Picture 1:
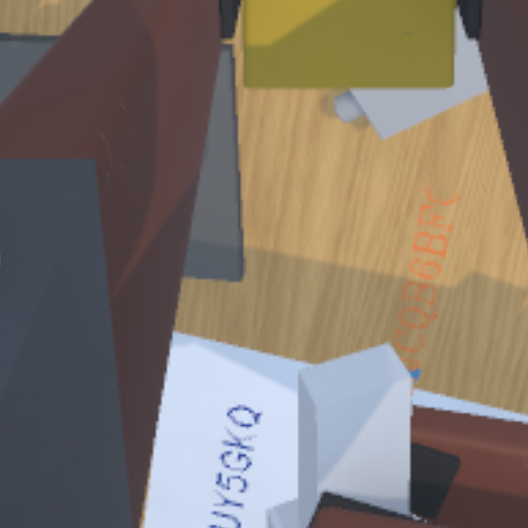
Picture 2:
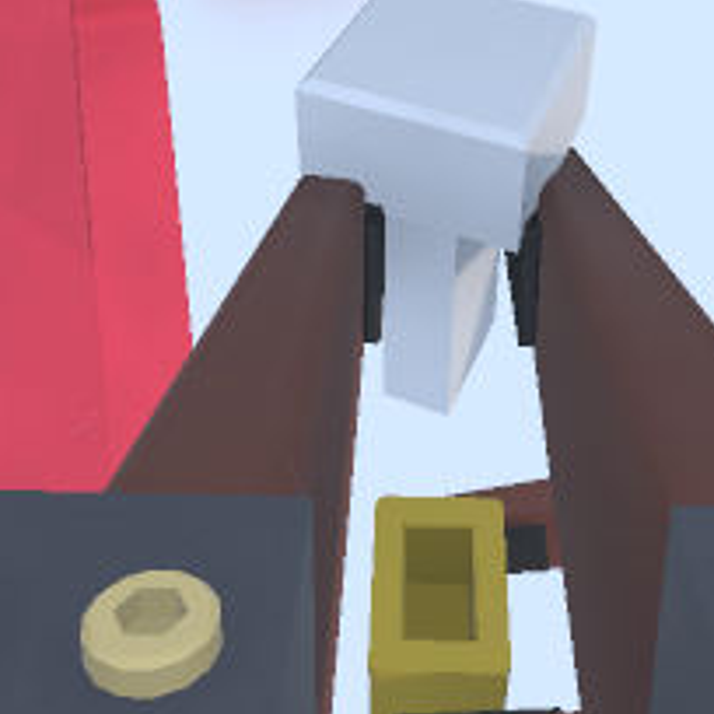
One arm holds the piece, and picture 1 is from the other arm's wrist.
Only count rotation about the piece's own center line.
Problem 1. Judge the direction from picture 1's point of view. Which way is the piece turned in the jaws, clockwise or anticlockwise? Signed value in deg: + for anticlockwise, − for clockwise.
+22

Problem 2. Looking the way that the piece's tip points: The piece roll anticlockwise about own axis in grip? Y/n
No
